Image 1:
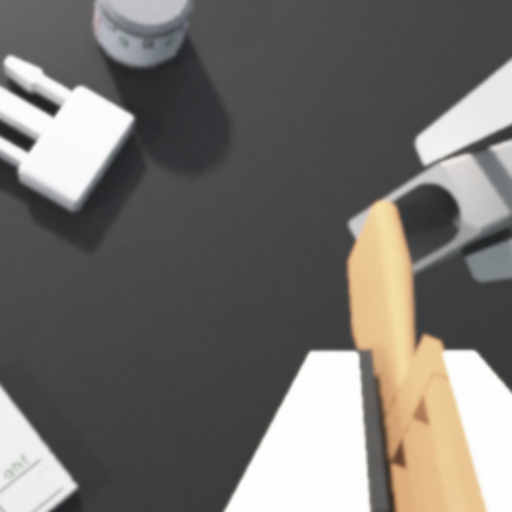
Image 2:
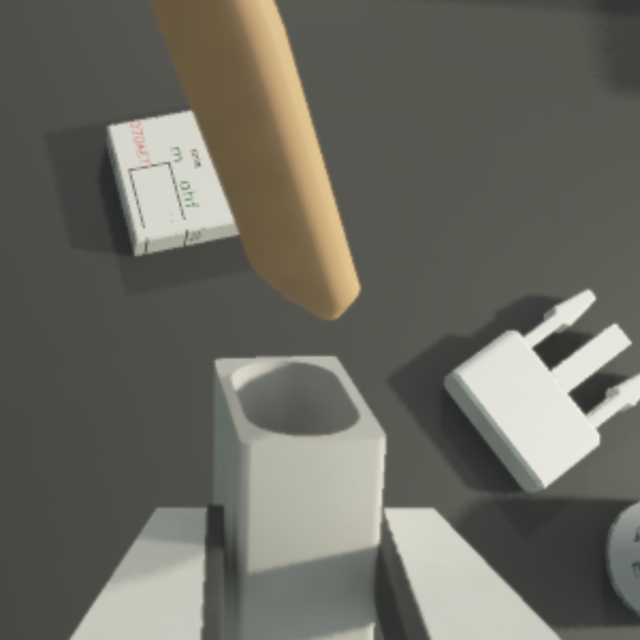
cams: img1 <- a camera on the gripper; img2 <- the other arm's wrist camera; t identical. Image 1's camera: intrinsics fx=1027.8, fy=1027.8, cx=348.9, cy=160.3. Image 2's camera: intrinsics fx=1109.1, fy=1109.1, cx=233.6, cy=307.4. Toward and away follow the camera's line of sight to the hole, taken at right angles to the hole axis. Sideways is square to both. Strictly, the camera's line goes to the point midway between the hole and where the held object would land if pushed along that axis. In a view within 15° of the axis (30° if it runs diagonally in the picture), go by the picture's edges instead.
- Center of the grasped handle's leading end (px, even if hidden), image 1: (372, 233)
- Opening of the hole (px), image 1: (412, 227)
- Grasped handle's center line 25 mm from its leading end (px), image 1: (378, 277)
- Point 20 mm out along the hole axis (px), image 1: (356, 249)
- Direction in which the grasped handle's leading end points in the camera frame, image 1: [-0.02, -0.21, 0.98]
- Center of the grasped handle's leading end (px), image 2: (311, 299)
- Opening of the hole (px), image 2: (293, 395)
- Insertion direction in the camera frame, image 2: [-0.02, 0.95, 0.30]
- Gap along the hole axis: 11 mm
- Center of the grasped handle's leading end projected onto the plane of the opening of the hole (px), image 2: (308, 389)
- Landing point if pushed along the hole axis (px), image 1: (400, 222)
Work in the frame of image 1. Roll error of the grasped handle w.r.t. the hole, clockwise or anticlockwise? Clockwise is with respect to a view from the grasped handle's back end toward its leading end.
Anticlockwise
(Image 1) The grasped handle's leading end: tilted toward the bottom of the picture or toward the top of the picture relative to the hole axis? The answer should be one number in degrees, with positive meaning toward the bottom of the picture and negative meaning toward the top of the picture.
-16
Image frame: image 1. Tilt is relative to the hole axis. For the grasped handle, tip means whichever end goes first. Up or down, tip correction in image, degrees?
Down 16°
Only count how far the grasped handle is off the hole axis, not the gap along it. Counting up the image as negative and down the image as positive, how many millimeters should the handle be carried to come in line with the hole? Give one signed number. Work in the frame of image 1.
+2 mm
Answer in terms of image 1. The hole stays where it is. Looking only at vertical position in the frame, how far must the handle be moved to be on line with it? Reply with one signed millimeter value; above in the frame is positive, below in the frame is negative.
-2 mm
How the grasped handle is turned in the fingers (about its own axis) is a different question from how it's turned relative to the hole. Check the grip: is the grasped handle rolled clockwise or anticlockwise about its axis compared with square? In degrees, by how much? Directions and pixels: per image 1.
Clockwise, 23°
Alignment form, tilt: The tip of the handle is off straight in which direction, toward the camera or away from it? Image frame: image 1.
The tip is off straight by 29° away from the camera.
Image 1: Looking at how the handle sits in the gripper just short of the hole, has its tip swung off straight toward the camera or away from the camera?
Its tip has swung 29° away from the camera.
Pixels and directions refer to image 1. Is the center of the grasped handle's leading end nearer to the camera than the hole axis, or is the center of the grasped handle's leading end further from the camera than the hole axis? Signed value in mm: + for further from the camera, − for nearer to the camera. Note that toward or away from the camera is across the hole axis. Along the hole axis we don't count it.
2
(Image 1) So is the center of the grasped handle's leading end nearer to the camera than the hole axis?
No
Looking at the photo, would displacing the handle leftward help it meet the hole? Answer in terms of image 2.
Yes
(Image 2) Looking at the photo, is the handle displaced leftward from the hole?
No
